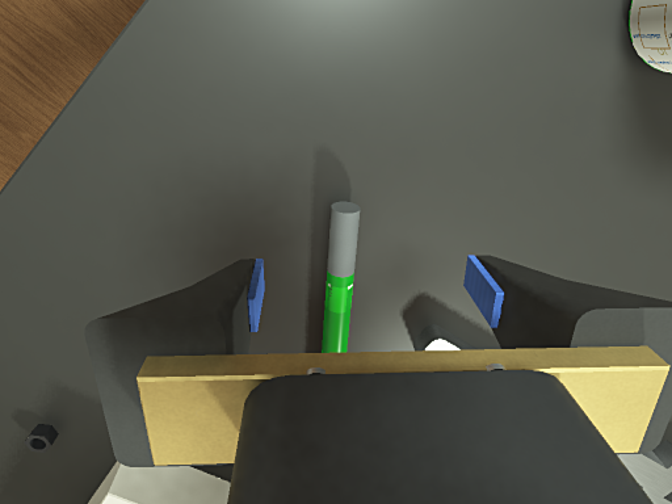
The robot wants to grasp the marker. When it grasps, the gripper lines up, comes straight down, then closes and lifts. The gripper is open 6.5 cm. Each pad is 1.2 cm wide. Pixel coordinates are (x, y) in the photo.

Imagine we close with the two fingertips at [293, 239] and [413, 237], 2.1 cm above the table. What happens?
The fingers miss it, and close on air.
